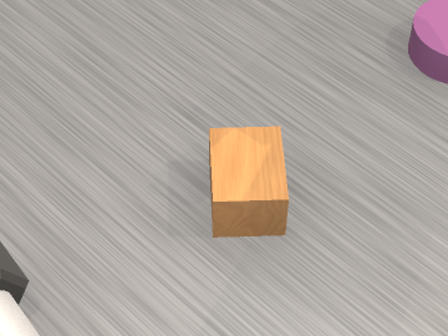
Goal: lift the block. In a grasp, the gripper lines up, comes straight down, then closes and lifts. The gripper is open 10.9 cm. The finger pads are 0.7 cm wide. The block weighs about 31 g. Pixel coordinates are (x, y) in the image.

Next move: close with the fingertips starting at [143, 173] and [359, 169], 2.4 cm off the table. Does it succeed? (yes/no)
yes
